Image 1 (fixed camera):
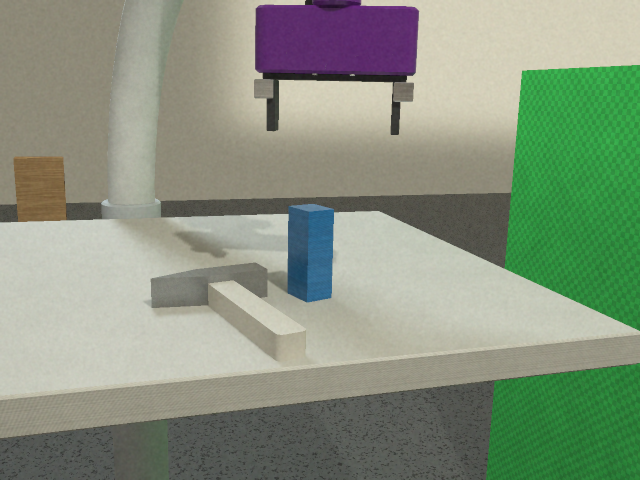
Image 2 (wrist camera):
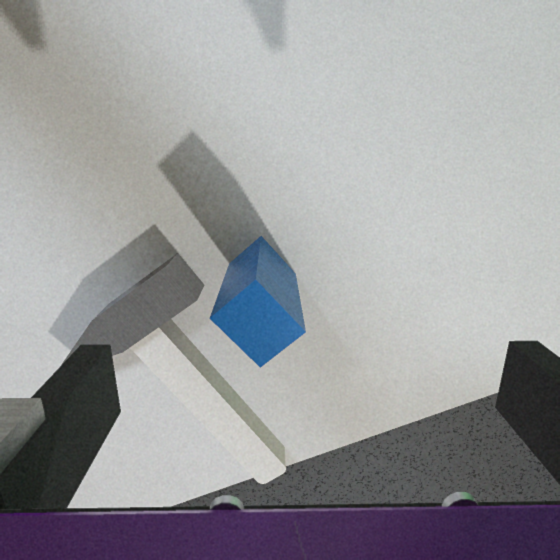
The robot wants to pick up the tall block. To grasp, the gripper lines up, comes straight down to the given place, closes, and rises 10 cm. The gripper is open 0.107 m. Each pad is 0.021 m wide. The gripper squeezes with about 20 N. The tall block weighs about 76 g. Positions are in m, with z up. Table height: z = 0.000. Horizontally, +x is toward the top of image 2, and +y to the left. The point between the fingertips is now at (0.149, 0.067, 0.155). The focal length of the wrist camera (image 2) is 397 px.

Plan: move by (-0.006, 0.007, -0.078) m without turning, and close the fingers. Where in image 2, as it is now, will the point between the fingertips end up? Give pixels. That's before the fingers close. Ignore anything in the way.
(280, 294)

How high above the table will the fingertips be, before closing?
0.078 m

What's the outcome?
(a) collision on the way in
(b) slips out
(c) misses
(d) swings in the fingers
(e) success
e

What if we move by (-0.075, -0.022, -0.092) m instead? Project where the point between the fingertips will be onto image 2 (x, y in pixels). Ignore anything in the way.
(331, 398)

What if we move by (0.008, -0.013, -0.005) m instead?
(353, 342)

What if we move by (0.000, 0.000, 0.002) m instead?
(310, 379)

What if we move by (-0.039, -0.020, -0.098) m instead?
(329, 337)

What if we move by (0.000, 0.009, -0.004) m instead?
(278, 367)

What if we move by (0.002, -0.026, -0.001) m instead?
(401, 365)

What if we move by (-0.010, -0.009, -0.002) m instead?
(340, 401)

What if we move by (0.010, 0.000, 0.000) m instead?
(311, 344)
